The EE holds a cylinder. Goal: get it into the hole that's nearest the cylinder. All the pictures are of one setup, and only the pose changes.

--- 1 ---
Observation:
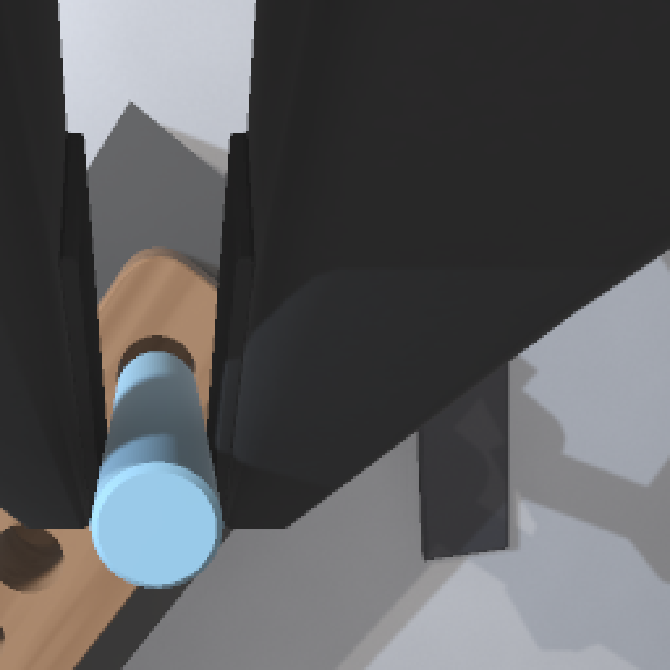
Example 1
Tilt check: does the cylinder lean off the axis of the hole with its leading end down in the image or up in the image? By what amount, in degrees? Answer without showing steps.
0.0 deg
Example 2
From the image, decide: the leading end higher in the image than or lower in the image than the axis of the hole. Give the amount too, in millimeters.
0.0 mm
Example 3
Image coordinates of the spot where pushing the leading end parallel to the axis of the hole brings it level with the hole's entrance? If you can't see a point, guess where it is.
(157, 377)

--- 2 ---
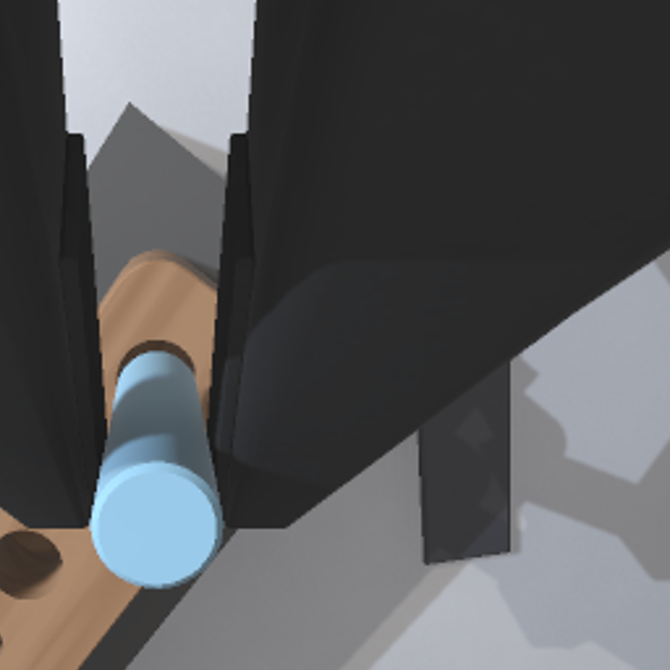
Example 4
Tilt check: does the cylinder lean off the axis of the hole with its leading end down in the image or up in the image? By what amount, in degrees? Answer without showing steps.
0.0 deg
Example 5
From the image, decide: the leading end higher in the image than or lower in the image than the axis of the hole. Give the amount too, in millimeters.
higher, 0.3 mm
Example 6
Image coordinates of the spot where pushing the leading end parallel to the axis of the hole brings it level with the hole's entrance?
(156, 379)

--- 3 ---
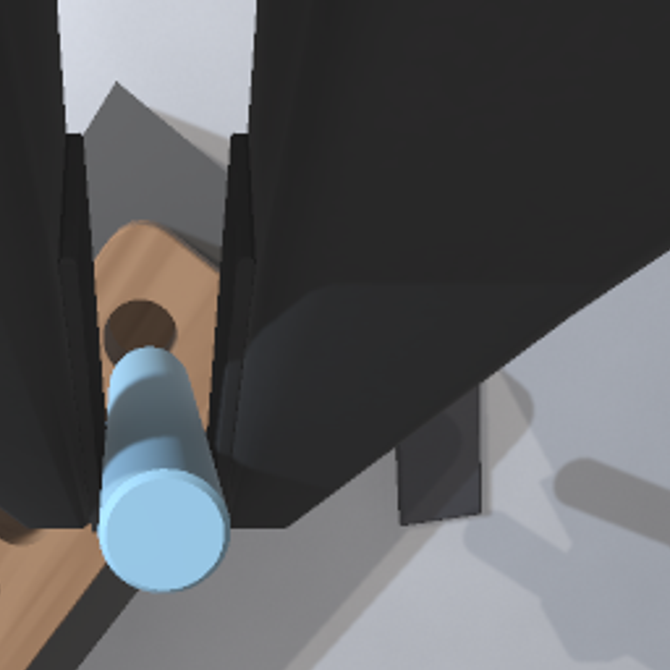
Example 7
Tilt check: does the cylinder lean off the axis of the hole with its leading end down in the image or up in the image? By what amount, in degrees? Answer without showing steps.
up, 1.2 deg
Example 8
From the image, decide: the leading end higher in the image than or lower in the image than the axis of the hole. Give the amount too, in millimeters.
lower, 2.6 mm
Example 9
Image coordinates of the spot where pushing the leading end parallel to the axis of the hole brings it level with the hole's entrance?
(150, 358)

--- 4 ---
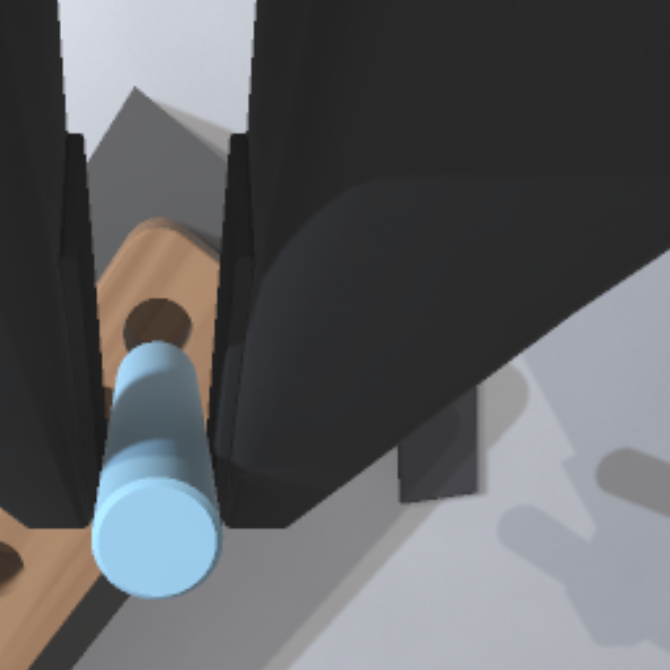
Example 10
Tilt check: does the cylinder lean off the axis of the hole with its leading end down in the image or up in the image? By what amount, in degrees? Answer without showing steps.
up, 0.3 deg
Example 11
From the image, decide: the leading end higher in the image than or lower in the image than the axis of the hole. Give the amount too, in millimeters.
lower, 0.1 mm
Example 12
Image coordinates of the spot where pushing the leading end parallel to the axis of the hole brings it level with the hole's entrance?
(156, 335)

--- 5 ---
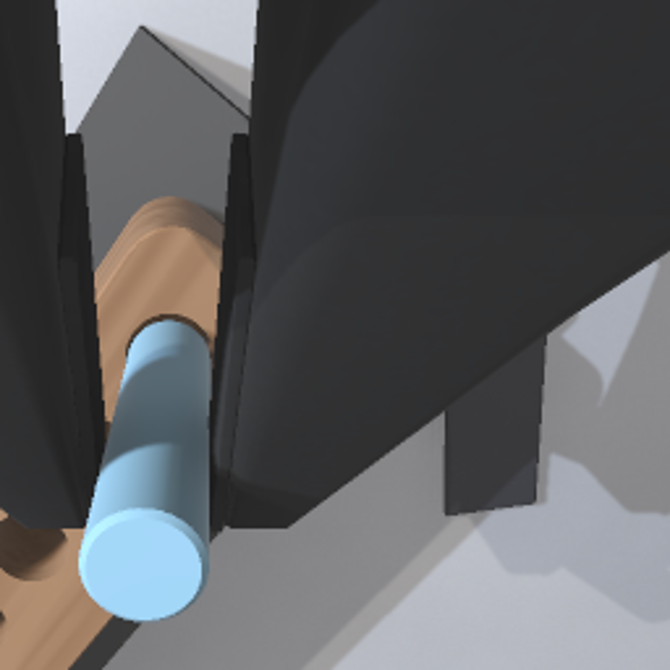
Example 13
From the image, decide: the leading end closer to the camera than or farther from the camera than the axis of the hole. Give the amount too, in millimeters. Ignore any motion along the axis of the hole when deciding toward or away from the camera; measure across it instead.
farther, 0.2 mm
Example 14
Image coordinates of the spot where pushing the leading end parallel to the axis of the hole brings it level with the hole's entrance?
(169, 360)

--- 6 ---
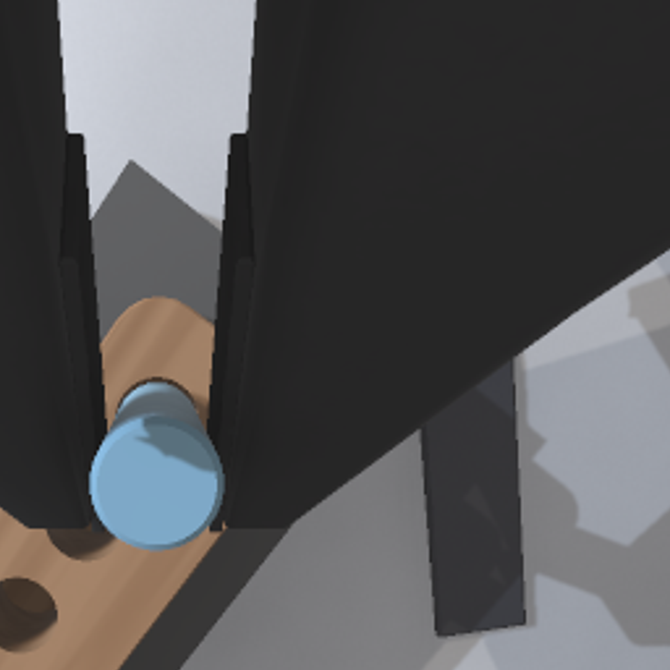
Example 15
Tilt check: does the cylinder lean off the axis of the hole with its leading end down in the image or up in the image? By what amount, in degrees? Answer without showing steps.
up, 0.1 deg
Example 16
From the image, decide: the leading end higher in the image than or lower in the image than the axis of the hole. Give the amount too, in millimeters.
lower, 0.1 mm
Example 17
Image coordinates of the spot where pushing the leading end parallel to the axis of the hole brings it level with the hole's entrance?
(157, 421)

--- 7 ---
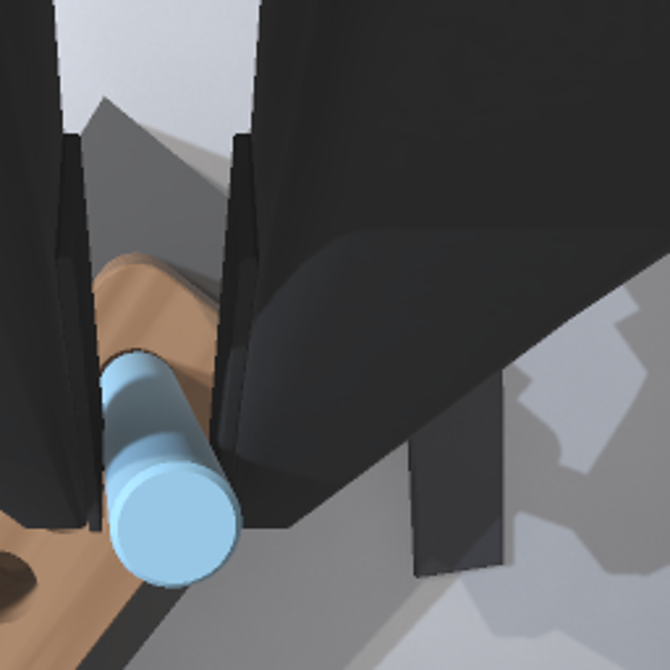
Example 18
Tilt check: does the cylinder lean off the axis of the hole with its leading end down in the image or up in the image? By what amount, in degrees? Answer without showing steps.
down, 0.1 deg
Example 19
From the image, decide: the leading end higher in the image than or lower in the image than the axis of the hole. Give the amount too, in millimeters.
higher, 0.1 mm
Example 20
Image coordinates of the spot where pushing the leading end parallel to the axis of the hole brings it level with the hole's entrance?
(137, 392)

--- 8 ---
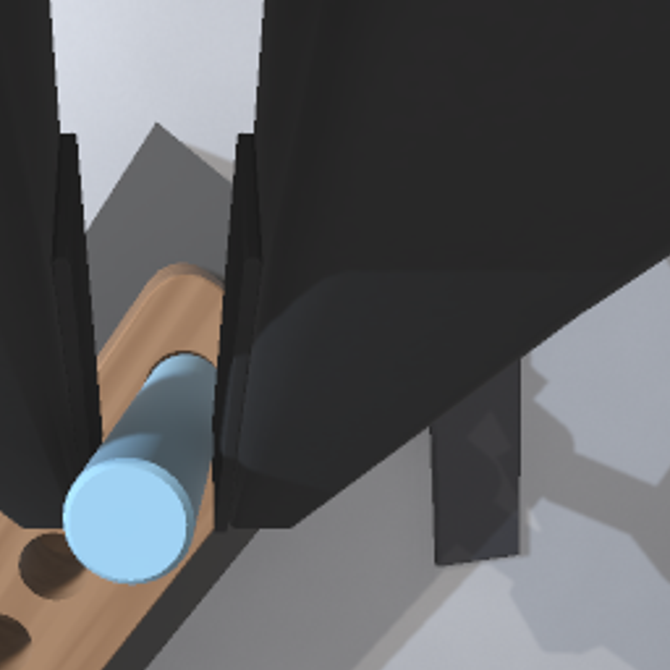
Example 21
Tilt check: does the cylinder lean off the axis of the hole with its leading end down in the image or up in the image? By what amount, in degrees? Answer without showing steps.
down, 0.6 deg
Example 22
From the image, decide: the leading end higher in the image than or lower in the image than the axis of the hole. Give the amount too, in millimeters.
higher, 1.9 mm
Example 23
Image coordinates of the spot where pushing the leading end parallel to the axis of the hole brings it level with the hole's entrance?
(183, 376)
